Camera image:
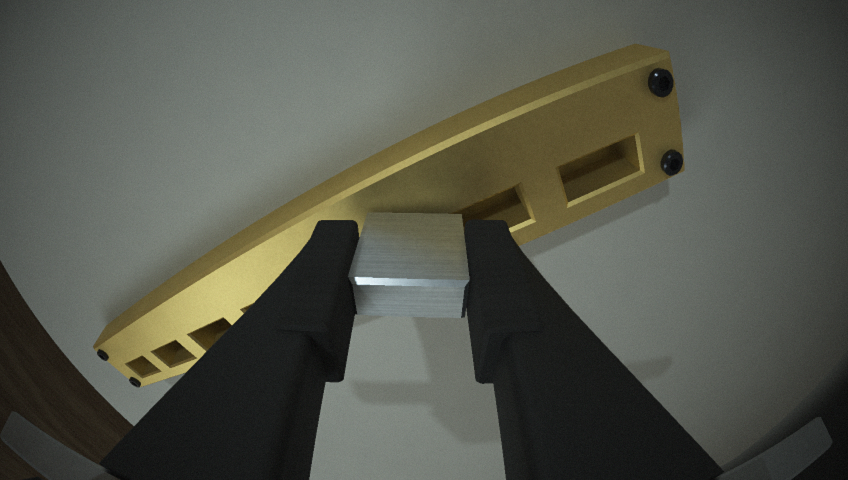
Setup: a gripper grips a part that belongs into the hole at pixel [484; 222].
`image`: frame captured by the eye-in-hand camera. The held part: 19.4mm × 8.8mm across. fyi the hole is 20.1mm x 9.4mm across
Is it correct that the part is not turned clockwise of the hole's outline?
No
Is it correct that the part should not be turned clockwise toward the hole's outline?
Yes
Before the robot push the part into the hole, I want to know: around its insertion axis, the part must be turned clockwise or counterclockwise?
Counterclockwise
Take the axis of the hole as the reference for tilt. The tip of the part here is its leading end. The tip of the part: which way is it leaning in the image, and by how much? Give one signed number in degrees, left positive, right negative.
-4°
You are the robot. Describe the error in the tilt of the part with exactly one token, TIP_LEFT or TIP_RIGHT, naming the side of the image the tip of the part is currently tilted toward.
TIP_RIGHT
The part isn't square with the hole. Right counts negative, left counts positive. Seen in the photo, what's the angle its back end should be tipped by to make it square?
-4°
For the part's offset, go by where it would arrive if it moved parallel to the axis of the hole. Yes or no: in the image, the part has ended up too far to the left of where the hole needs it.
Yes
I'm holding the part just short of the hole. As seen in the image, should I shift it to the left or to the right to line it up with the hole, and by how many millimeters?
To the right, 15.0 mm
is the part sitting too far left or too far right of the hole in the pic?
too far left
